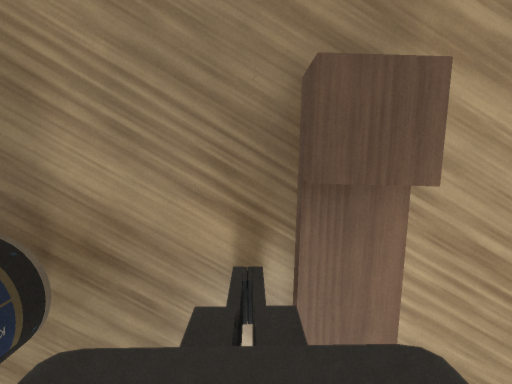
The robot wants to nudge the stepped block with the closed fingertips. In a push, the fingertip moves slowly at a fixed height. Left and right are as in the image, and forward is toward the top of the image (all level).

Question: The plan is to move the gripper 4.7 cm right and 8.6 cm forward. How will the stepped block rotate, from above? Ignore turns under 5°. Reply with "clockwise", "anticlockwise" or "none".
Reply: clockwise

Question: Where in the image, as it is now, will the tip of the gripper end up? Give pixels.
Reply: (336, 132)

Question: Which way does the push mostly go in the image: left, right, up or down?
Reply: up

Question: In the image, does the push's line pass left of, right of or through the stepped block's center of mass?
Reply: Left of it

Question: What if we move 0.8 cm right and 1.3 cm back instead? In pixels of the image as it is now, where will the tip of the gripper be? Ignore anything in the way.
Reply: (262, 309)

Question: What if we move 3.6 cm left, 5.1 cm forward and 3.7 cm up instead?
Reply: (160, 210)
